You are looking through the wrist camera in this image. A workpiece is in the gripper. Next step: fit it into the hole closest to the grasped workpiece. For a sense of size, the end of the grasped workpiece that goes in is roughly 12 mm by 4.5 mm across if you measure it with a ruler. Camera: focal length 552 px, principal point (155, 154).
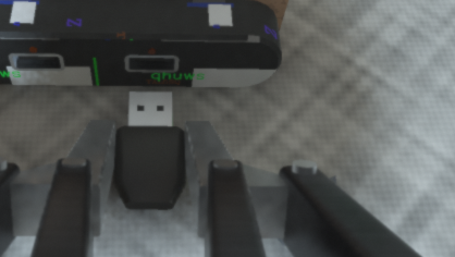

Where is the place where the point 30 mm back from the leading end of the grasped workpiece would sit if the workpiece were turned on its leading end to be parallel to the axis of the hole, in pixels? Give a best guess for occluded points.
(149, 193)
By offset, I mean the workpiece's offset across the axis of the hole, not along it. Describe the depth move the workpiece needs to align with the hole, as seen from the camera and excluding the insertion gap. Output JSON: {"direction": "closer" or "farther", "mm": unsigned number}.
{"direction": "closer", "mm": 5.9}
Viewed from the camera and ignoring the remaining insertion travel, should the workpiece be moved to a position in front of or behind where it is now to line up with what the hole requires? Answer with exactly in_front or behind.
in_front
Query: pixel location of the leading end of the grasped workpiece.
(150, 95)
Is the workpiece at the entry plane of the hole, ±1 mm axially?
no
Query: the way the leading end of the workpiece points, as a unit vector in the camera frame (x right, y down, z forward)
[0.00, -0.87, 0.50]
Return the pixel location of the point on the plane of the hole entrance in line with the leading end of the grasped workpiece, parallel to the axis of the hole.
(150, 76)
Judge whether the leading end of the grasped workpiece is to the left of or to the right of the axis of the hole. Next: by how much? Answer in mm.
left, 0.2 mm
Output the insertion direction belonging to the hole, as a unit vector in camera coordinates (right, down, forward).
[0.00, -0.87, 0.49]
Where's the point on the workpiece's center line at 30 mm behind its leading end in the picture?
(149, 192)
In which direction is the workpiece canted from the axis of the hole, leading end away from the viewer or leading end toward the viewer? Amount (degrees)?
away, 0.2°
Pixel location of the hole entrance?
(151, 63)
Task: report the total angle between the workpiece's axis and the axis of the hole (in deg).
0.2°
